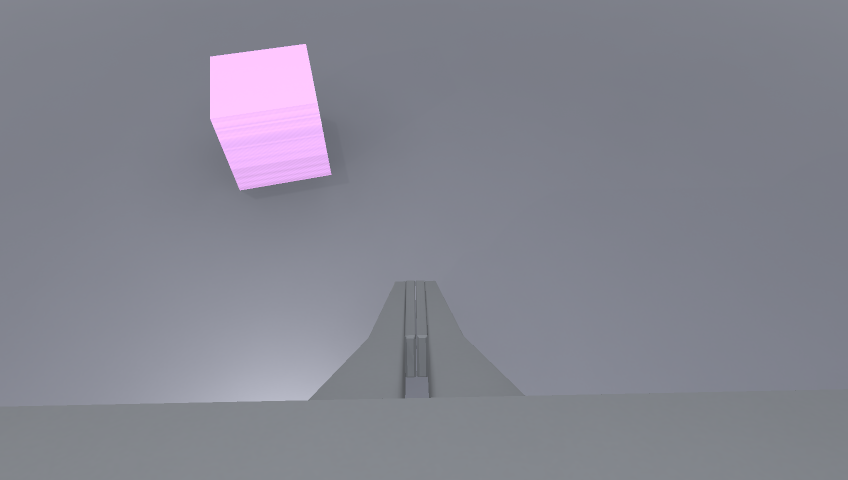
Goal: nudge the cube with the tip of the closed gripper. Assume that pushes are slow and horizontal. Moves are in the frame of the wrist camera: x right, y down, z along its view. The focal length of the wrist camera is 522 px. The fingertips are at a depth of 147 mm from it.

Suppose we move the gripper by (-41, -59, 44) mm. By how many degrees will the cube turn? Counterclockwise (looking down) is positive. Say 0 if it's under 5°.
31

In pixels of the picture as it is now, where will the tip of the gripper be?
(304, 121)

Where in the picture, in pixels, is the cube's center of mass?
(272, 117)
